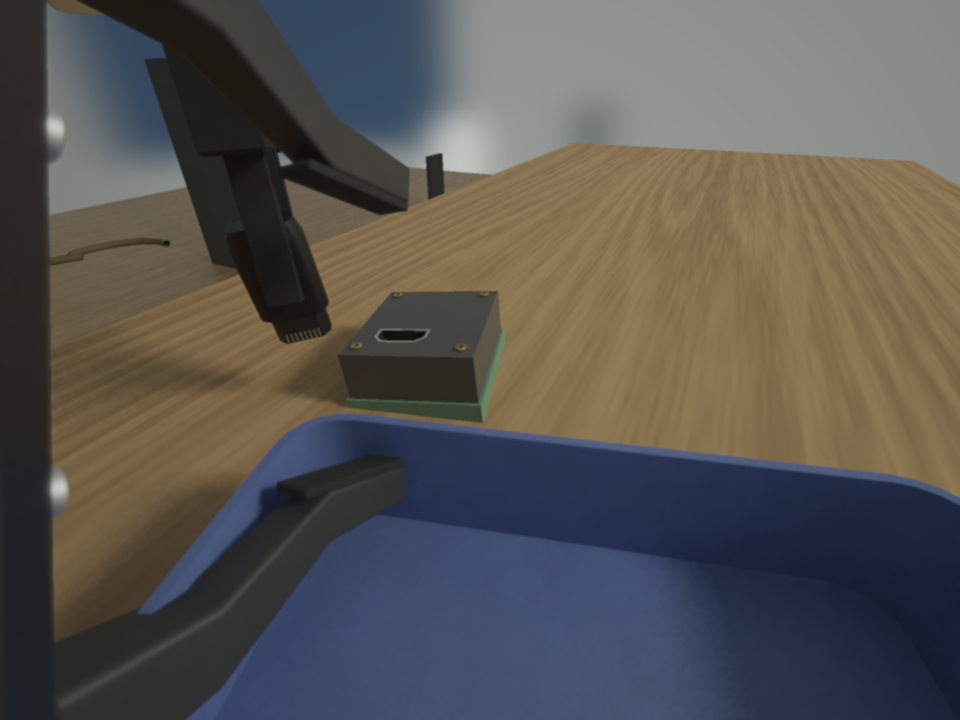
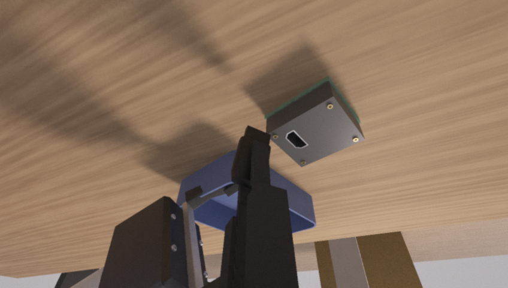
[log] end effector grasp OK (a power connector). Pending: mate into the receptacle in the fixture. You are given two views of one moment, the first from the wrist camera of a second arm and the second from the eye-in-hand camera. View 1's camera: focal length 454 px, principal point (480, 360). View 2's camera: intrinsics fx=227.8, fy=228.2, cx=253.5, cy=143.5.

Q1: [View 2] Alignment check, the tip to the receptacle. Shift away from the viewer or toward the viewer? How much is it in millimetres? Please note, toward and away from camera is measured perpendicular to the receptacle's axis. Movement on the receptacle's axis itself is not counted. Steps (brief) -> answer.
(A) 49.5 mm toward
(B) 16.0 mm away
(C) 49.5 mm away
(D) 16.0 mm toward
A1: View 2: tip at (257, 132), receptacle at (295, 140)
View 1: tip at (306, 334), receptacle at (401, 335)
Let g be the gap along the axis, d the offset away from view 2's camera, and s the offset to the right in view 2
s ≈ -29.9 mm
In view 2 it looks -8.1 mm out along the axis: 0.71 g + 0.7 d + 0.08 s = -8.1
In view 1 it looks 6.9 mm out along the axis: 0.89 g - 0.39 d + 0.21 s = 6.9
Solving: g = 7.8 mm, d = -16.0 mm
Answer: B
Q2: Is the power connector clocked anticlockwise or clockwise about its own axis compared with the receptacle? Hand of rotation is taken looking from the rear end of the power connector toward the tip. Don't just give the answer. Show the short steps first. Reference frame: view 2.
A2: Across its tip, its midline runs from (246, 127) to (268, 137)
Matched to the receptacle, that would run from (249, 125) to (265, 139)
So it's rolled about 24° anticlockwise
Answer: Anticlockwise
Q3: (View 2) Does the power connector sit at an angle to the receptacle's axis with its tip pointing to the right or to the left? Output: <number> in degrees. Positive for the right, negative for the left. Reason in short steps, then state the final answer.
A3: Tip at (257, 132)
30 mm back along its center line: (250, 166)
If it were straight, that would be at (254, 163)
The difference has a component of 4.5 px to the left
At about 1.49 px/mm, that's 4.5 / 1.49 = 3.0 mm
Its rear end leans asin(3.0 / 30) = 6° that way, so its tip points to the right
Answer: +6
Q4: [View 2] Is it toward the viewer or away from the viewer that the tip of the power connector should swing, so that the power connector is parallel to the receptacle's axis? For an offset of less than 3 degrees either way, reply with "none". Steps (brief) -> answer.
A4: Tip at (257, 132)
30 mm back along its center line: (250, 166)
If it were straight, that would be at (254, 163)
The difference has a component of 2.7 px away from the viewer
At about 0.95 px/mm, that's 2.7 / 0.95 = 2.8 mm
Its rear end leans asin(2.8 / 30) = 5° that way, so its tip points toward the viewer
Answer: Away
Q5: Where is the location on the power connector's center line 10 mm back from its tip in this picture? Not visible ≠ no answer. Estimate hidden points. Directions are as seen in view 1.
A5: (296, 312)
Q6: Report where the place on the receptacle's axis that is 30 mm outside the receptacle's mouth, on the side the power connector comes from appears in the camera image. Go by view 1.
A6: (386, 261)
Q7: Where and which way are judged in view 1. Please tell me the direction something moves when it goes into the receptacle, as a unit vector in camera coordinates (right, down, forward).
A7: [0.09, 0.85, 0.52]
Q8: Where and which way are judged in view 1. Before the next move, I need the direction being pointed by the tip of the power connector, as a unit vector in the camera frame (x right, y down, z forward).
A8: [0.10, 0.77, 0.63]
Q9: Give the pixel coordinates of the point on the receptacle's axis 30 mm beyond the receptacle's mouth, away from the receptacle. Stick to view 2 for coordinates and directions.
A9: (298, 169)
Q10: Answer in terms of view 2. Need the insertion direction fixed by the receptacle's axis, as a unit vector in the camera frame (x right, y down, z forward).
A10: [0.07, -0.72, 0.69]
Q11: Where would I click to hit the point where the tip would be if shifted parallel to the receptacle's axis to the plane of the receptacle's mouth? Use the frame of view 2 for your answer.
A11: (258, 125)
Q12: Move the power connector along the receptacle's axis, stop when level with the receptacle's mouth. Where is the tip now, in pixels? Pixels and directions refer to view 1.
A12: (312, 352)
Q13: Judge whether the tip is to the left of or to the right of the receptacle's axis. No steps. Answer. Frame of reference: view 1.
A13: Left
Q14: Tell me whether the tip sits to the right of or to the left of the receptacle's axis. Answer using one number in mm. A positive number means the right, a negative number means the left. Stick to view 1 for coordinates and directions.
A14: -33.8
